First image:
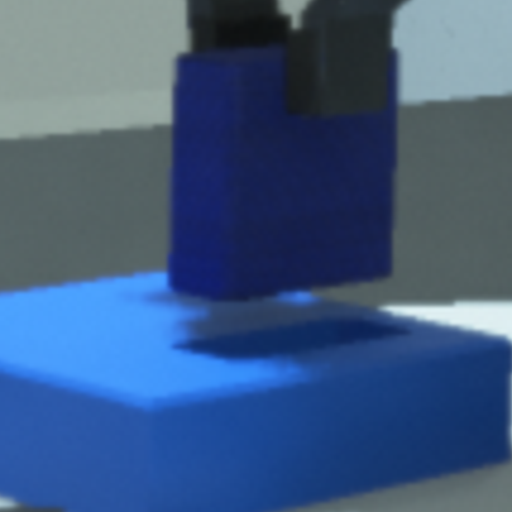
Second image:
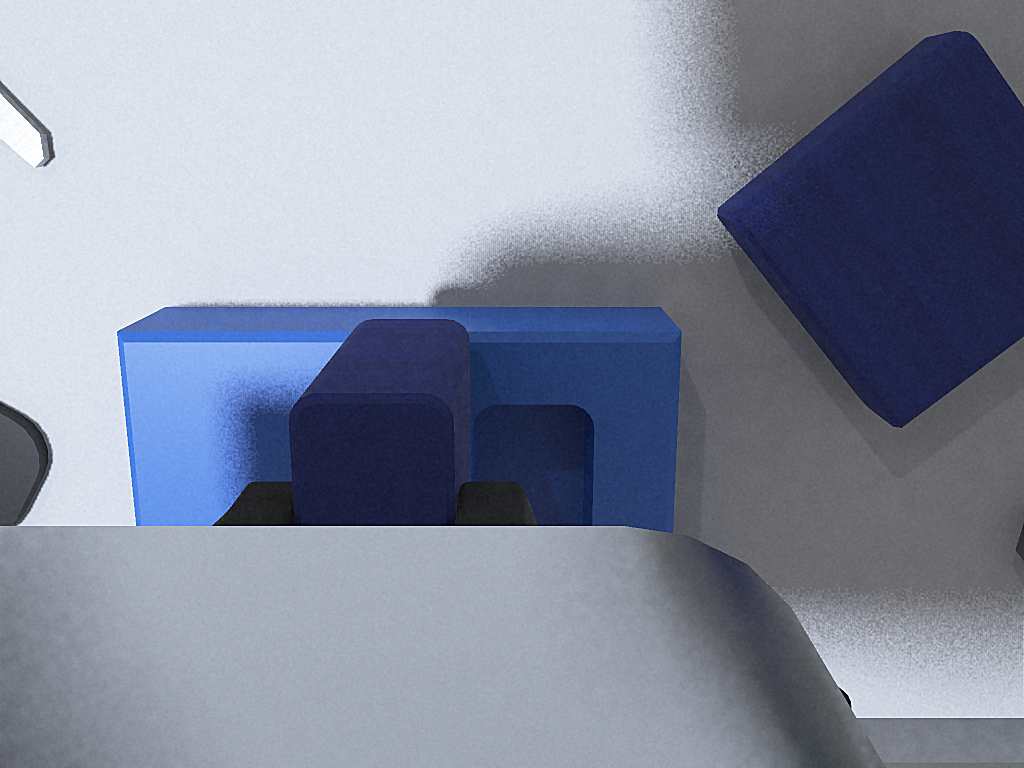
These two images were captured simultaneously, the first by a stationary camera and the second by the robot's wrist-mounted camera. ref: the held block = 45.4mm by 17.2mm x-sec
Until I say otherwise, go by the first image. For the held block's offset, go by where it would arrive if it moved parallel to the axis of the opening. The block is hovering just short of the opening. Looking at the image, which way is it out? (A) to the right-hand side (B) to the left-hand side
B

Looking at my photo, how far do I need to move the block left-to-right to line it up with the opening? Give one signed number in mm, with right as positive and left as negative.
+2.5 mm

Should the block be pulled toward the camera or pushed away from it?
pulled

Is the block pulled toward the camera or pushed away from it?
pushed

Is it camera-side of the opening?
No.
